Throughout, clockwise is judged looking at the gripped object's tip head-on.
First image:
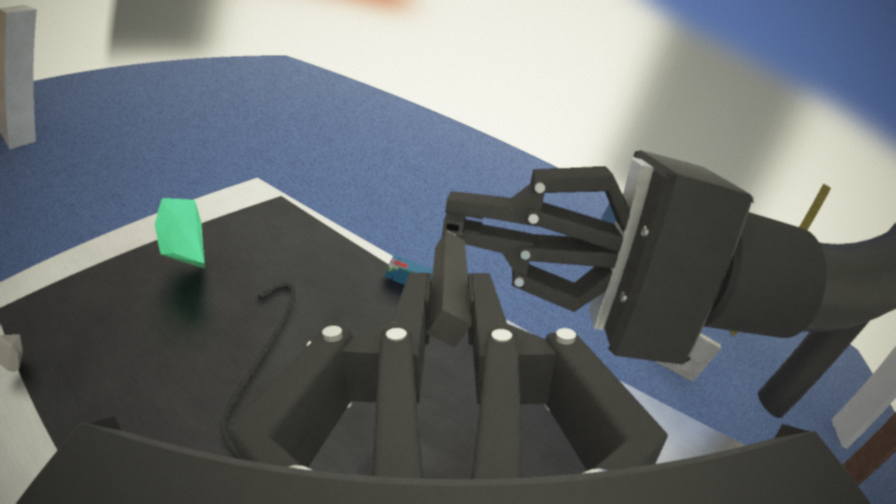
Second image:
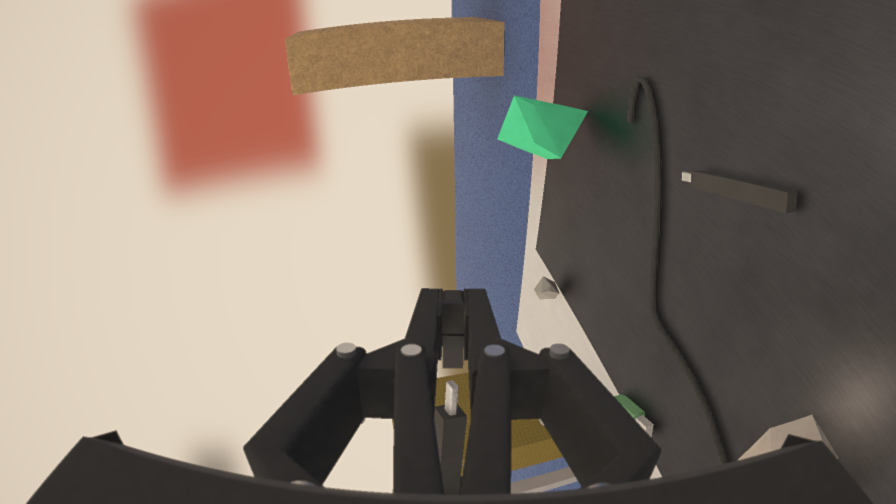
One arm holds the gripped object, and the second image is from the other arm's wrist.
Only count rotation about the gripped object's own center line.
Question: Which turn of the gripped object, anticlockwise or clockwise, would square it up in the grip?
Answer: clockwise
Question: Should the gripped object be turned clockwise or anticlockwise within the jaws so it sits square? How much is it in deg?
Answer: clockwise, 30°
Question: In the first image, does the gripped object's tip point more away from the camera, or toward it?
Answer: away
